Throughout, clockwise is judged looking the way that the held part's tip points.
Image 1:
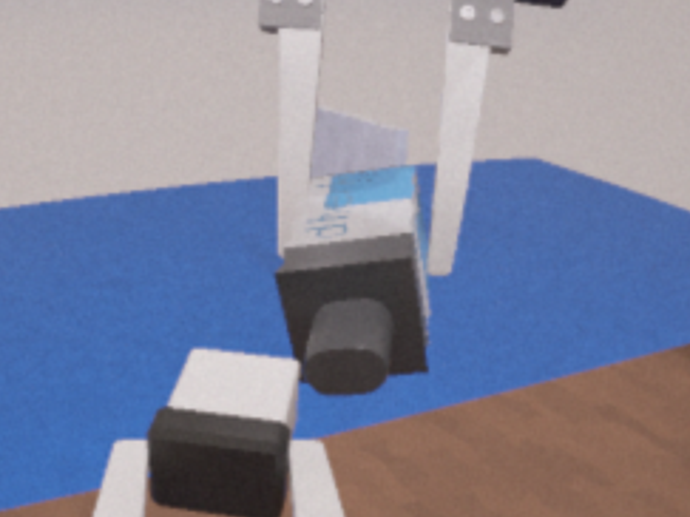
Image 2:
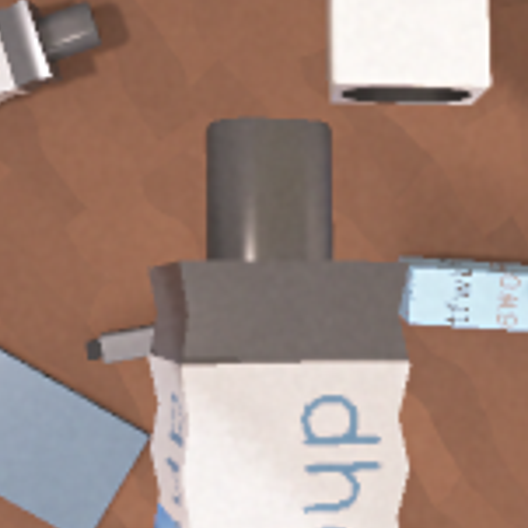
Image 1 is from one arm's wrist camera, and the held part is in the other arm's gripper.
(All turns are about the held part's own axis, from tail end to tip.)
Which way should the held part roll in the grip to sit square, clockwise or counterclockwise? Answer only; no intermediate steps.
Counterclockwise

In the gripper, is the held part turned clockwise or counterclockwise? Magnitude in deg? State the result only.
Clockwise, 14°
